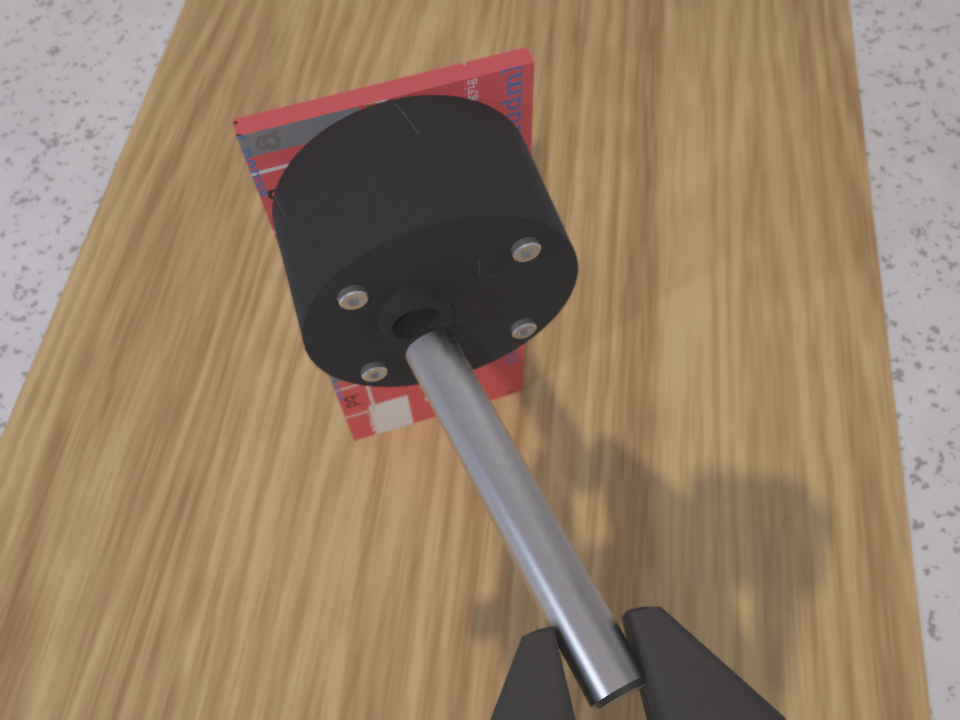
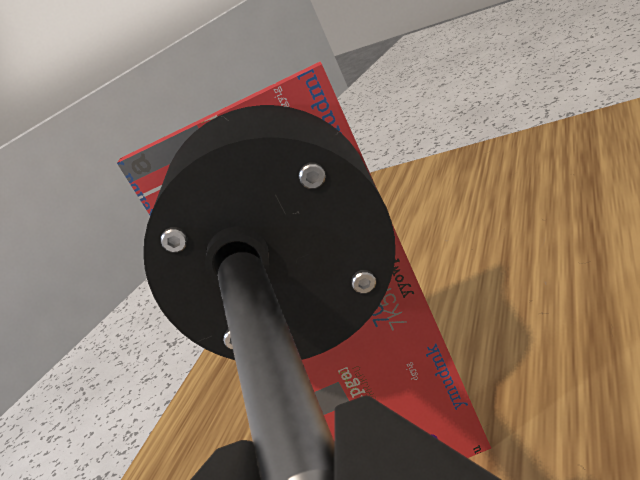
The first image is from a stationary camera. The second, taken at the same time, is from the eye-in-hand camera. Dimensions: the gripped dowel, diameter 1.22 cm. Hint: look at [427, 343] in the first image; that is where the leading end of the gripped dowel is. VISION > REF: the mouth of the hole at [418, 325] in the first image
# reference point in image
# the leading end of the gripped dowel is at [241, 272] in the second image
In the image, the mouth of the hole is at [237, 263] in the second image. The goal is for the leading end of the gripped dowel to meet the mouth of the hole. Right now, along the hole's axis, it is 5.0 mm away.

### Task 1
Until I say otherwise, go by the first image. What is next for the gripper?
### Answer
Swing the gripped dowel's tail end 9° left, pivoting on its tip. Shift the gripped dowel 1 mm left and 1 mm to the near side. Then guide it straight in.
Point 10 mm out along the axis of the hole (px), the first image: [429, 361]
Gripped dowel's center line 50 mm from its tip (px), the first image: [530, 529]
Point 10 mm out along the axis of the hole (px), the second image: [236, 281]
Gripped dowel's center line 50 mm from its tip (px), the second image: [271, 373]
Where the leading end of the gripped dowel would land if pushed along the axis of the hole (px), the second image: [241, 264]
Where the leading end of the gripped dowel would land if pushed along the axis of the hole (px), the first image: [421, 325]
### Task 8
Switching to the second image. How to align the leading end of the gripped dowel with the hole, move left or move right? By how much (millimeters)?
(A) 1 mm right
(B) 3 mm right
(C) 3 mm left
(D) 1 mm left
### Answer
D
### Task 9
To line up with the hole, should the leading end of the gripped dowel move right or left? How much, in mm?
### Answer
Left, 1 mm
